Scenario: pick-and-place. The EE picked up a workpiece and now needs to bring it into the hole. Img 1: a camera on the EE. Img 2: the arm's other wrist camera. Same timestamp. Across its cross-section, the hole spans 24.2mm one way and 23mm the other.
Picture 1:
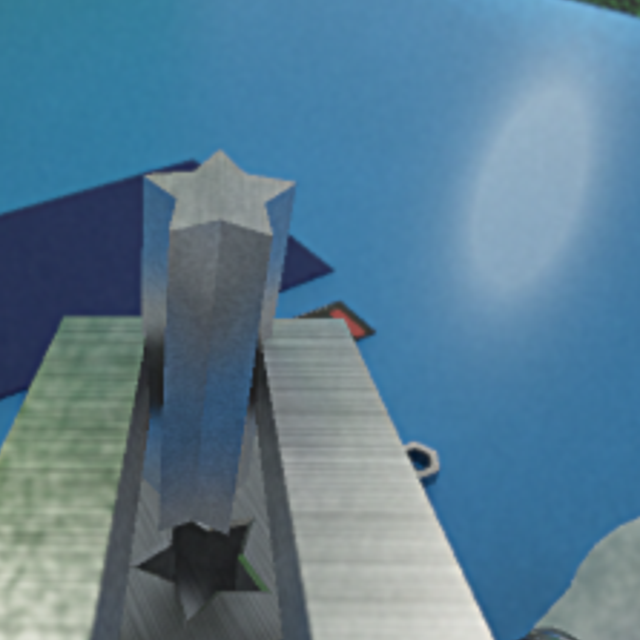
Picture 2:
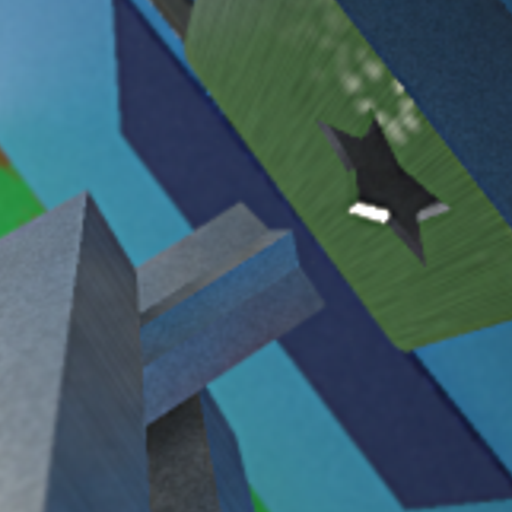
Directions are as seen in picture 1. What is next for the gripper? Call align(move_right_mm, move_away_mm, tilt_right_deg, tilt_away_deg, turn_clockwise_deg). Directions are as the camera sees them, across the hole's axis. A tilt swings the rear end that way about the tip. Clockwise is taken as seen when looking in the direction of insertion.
align(1.7, -0.9, -3, 4, -25)
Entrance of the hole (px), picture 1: [201, 557]
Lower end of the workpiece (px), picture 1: [194, 492]
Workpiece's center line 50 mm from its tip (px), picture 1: [213, 277]
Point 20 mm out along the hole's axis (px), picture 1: [203, 491]
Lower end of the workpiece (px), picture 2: [279, 261]
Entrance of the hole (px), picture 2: [379, 183]
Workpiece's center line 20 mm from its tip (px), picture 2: [165, 334]
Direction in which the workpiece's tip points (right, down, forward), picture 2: [0.83, -0.52, 0.18]
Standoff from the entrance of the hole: 18.5 mm
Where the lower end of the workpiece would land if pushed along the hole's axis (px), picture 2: [381, 192]
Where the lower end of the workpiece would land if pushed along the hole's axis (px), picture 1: [193, 553]
